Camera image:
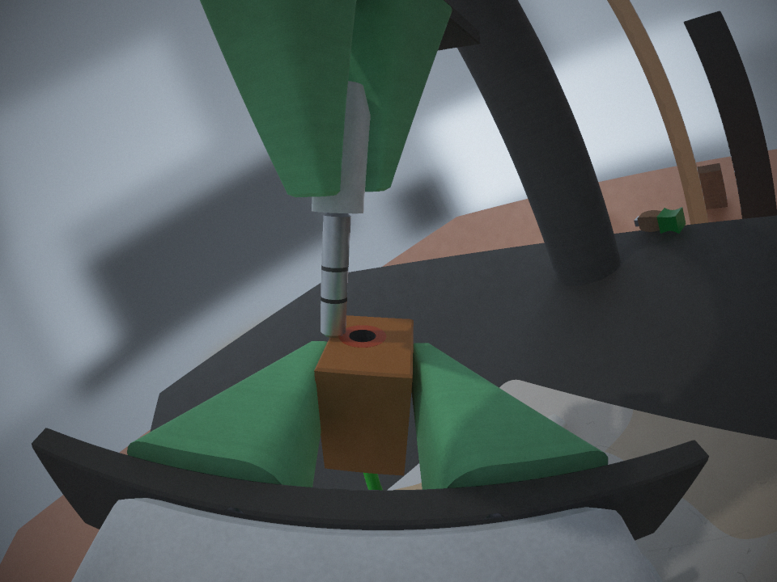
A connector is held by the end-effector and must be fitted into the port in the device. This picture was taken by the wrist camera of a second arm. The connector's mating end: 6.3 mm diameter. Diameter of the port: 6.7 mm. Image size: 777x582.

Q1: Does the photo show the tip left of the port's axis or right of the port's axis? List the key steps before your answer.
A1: Tip at [333, 334], port at [362, 335]
Gap along the axis ≈ 0.4 mm
Pushed straight in, it lands at [333, 335]
Its miss has a component of 29.3 px left
Scale that way ≈ 4.02 px/mm
Offset = 29.3 / 4.02 = 7.3 mm
Final answer: Left
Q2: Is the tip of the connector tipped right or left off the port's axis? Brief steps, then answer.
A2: Tip at [333, 334]
30 mm back along its center line: [337, 211]
If it were straight, that would be at [330, 212]
The difference has a component of 6.8 px right
At about 4.44 px/mm, that's 6.8 / 4.44 = 1.5 mm
Its rear end leans asin(1.5 / 30) = 3° that way, so its tip points left
Final answer: Left
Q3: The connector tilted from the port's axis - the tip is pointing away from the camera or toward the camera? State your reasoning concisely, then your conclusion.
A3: Tip at [333, 334]
30 mm back along its center line: [337, 211]
If it were straight, that would be at [330, 212]
The difference has a component of 1.5 px away from the camera
At about 0.61 px/mm, that's 1.5 / 0.61 = 2.5 mm
Its rear end leans asin(2.5 / 30) = 5° that way, so its tip points toward the camera
Final answer: Toward
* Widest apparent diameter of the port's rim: 27 px
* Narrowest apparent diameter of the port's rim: 13 px
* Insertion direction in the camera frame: [-0.03, 0.94, 0.35]
